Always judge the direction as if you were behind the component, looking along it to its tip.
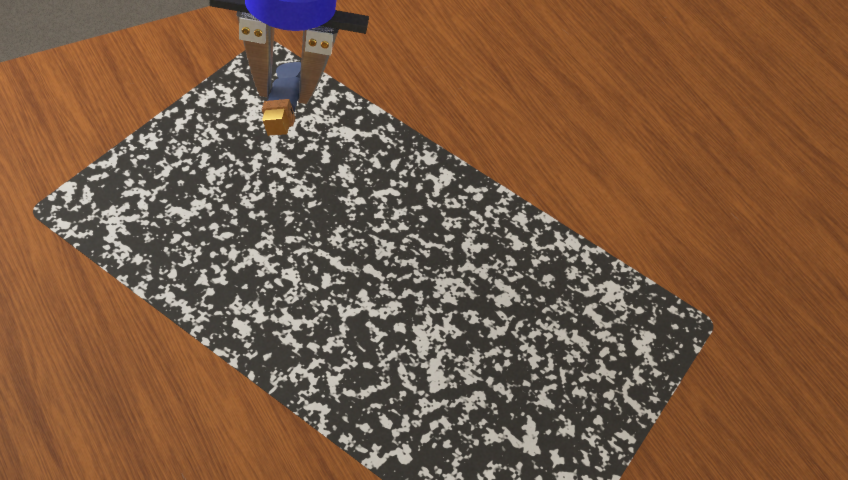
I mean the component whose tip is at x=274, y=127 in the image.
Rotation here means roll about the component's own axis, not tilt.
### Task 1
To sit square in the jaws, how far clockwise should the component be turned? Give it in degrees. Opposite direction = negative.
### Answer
-18.3

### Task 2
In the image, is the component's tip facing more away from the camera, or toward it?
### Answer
toward
